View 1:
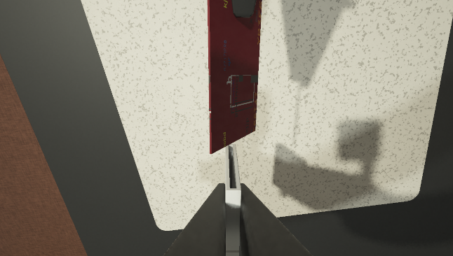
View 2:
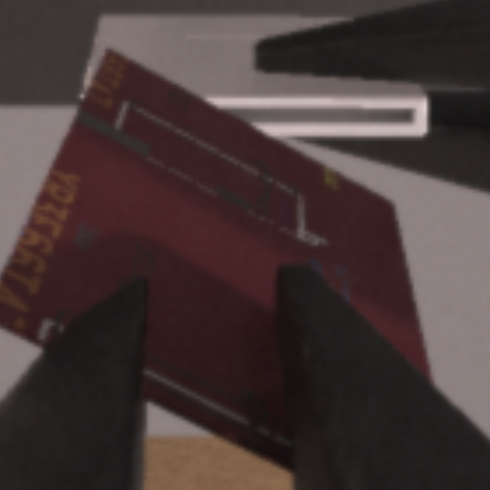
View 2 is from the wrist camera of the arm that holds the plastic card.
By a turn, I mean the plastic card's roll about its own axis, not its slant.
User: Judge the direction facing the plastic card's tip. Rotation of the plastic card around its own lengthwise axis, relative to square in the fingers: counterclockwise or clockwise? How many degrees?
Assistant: 28° counterclockwise

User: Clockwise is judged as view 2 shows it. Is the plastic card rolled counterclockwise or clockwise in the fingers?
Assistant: Clockwise

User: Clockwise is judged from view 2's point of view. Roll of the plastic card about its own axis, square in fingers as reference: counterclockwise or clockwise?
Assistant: Clockwise

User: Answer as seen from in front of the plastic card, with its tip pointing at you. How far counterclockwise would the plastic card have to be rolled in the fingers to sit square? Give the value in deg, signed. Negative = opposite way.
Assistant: -28
